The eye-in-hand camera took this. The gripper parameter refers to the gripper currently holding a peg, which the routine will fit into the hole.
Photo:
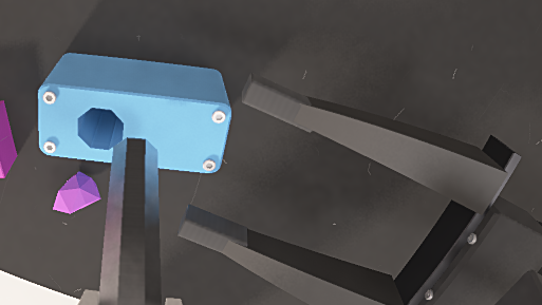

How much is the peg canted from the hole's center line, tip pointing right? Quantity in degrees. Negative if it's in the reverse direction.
-4

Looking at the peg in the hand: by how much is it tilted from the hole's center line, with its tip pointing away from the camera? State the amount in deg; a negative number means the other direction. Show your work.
Tip at (134, 154)
50 mm back along its center line: (131, 257)
If it were straight, that would be at (122, 242)
The difference has a component of 14.5 px farther from the camera
At about 2.36 px/mm, that's 14.5 / 2.36 = 6.1 mm
Its back end leans asin(6.1 / 50) = 7° that way, so its tip points closer to the camera
Answer: -7
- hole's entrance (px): (100, 129)
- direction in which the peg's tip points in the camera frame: [-0.04, -0.58, 0.81]
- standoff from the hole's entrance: 17.2 mm
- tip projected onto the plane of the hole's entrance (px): (138, 133)
